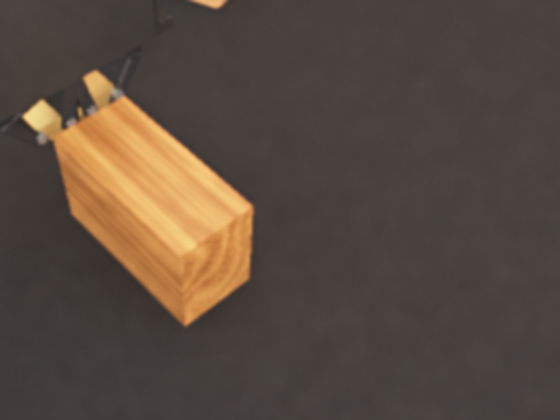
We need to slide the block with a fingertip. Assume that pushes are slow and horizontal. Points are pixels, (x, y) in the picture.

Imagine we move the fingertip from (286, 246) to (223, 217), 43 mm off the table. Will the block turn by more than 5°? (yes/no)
no
